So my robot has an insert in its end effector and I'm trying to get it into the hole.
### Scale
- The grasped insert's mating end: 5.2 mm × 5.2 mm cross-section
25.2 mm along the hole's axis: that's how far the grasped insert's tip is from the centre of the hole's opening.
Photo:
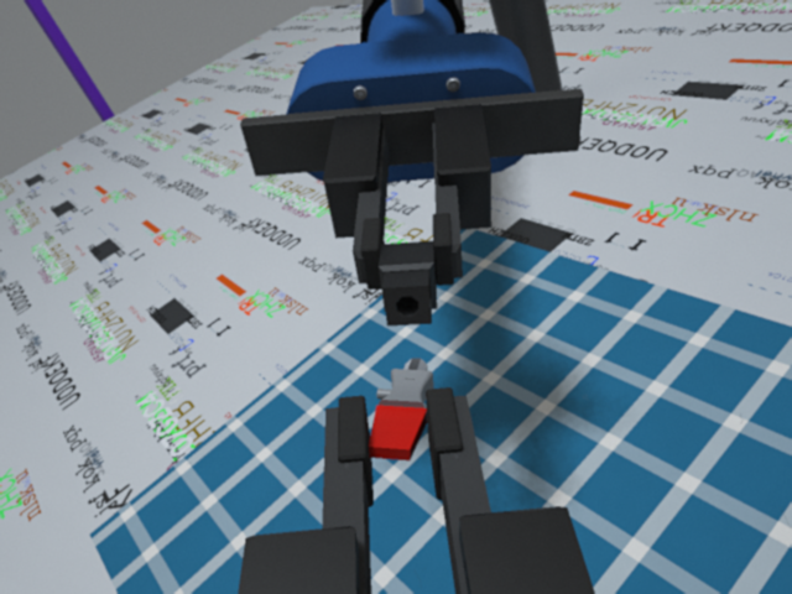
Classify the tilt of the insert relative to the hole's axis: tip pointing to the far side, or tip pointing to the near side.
far side

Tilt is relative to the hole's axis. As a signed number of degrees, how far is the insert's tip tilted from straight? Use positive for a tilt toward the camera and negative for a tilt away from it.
-6.7°

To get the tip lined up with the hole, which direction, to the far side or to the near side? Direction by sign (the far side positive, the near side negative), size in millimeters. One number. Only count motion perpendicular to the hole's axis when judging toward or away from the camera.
0

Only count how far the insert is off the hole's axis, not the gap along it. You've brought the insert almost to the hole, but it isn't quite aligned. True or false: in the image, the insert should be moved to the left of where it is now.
True

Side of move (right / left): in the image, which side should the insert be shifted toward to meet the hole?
Left

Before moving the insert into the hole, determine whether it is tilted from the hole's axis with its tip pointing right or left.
right

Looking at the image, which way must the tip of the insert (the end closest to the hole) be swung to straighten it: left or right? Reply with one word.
left

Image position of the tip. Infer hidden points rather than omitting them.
(417, 365)

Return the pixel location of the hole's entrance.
(407, 306)

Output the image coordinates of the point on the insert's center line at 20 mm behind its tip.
(401, 414)

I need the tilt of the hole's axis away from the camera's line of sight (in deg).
32.9 deg

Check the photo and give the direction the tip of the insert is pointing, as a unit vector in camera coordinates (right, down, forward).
[0.20, -0.42, 0.89]

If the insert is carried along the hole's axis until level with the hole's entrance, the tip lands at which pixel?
(419, 307)

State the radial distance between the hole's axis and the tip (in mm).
3 mm
